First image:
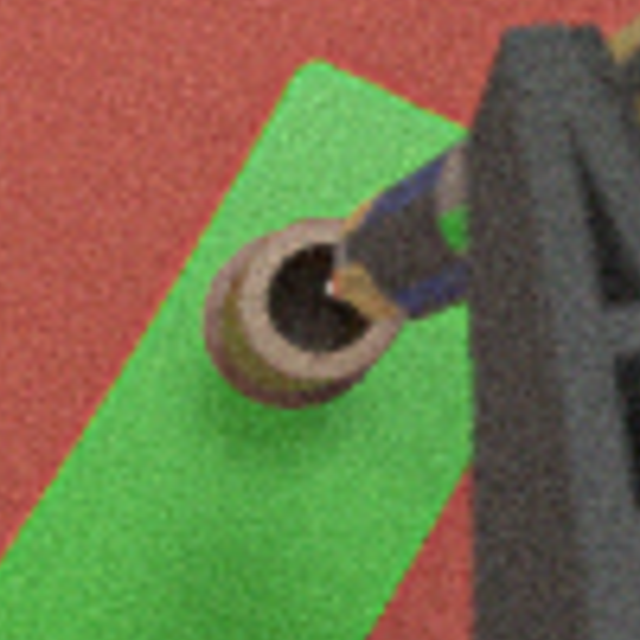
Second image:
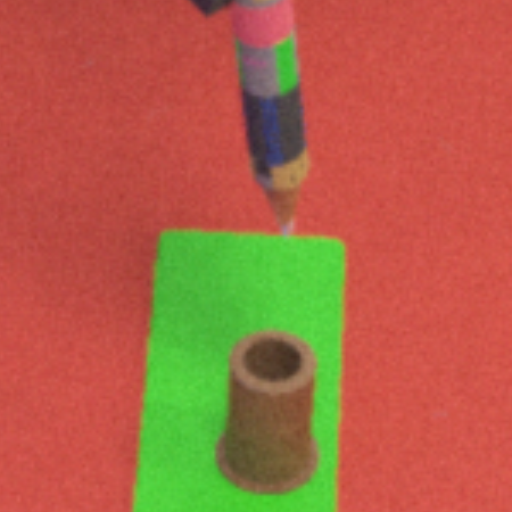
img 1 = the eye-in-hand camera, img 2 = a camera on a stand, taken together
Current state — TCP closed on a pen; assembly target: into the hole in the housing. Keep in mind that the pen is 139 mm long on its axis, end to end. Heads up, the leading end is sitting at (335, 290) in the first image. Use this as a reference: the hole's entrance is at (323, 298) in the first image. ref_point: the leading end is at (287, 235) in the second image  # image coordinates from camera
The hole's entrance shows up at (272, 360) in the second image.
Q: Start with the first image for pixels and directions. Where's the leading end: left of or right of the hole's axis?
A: left
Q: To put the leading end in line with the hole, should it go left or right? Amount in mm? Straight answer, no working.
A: right, 2.7 mm
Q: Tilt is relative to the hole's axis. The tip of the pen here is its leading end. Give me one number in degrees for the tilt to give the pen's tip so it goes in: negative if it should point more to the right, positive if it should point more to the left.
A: -9°
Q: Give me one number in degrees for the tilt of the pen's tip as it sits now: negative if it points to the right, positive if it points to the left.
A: +9°
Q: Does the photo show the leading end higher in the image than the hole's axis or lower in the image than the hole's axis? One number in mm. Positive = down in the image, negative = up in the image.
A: 1.6
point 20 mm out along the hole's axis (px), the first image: (348, 280)
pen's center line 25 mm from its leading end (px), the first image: (425, 244)
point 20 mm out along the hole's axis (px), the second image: (277, 286)
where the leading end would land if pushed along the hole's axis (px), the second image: (280, 350)
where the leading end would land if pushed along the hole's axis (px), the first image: (298, 316)
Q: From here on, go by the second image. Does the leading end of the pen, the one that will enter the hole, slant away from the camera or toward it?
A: away
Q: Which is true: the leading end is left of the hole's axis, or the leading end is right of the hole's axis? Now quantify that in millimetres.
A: right, 1.3 mm
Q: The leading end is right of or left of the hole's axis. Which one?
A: right
